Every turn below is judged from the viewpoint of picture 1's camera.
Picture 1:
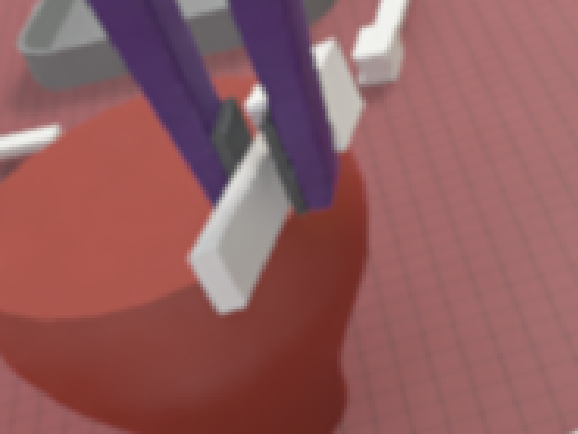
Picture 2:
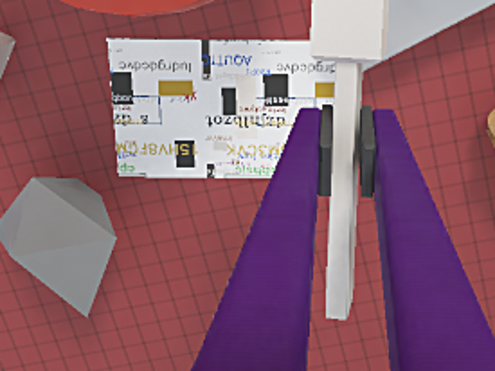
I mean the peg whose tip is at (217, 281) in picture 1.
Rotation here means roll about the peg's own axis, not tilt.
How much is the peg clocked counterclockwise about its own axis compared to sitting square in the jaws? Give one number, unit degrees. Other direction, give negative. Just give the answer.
9
